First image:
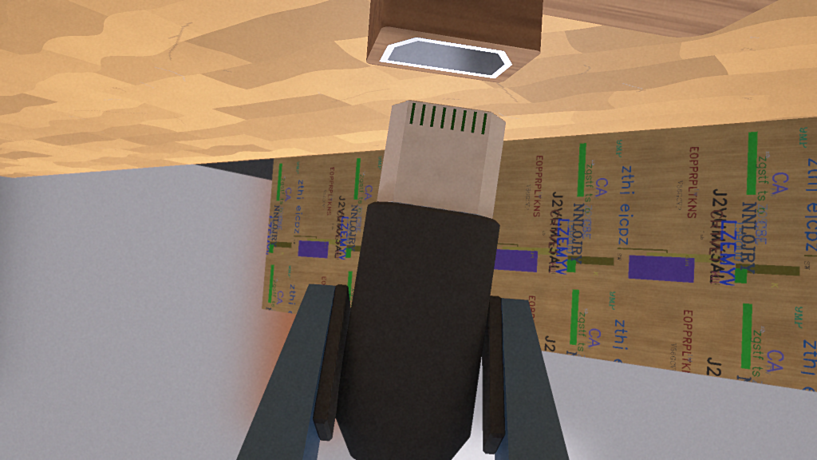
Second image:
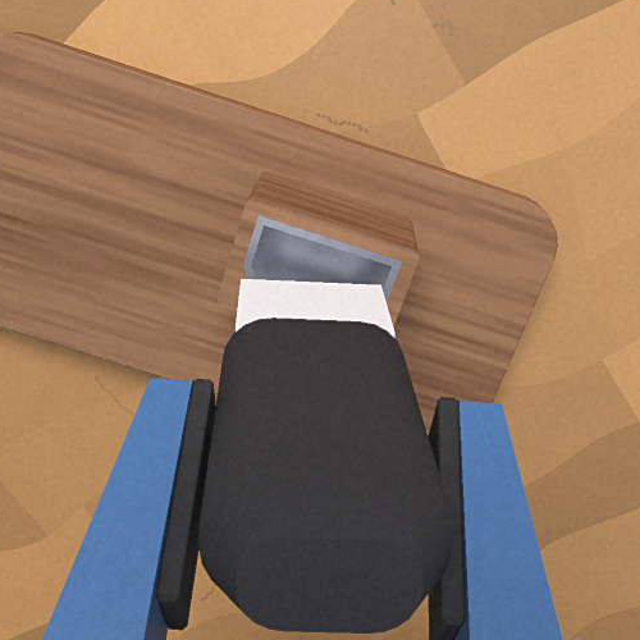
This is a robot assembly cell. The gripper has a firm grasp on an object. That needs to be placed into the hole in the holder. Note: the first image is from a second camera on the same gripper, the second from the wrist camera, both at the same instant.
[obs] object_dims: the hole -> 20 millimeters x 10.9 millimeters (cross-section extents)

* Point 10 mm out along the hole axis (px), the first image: (445,114)
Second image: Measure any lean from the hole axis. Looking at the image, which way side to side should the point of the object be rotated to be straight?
Right
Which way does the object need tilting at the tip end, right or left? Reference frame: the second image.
Right
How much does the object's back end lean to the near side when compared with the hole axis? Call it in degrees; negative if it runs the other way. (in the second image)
-1.0
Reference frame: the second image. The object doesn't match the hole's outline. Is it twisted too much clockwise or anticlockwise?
anticlockwise
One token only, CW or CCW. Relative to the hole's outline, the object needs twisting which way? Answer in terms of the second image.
CW
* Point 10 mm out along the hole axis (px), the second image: (313,301)
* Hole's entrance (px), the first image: (449,57)
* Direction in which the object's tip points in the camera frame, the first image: [0.15, -0.99, 0.08]
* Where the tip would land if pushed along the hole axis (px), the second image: (312,290)
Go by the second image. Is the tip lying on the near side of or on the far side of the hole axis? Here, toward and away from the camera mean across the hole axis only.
Far side
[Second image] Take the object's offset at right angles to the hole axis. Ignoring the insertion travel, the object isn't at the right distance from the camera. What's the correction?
Bring it closer to the camera.
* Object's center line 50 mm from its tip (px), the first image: (404,410)
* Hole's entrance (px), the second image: (316,278)
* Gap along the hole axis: 10.5 mm
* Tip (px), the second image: (309,315)
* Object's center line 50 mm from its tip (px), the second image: (325,529)
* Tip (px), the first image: (448,114)
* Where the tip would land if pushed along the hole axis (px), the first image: (452,53)
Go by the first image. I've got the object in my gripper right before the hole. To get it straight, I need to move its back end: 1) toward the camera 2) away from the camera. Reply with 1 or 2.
2
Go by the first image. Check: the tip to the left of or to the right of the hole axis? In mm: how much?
Right, 0.6 mm
